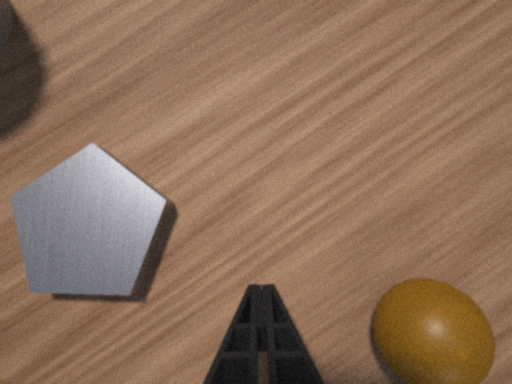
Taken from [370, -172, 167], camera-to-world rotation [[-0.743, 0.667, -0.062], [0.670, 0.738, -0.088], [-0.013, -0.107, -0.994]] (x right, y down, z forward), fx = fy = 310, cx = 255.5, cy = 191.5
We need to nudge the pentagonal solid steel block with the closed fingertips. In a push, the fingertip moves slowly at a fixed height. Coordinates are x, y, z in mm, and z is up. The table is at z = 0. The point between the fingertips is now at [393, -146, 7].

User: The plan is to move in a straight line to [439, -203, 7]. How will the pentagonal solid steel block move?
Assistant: It slides, and turns clockwise by about 15° (seen from above).

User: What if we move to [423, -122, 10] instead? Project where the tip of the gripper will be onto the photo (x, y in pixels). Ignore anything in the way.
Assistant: [248, 379]
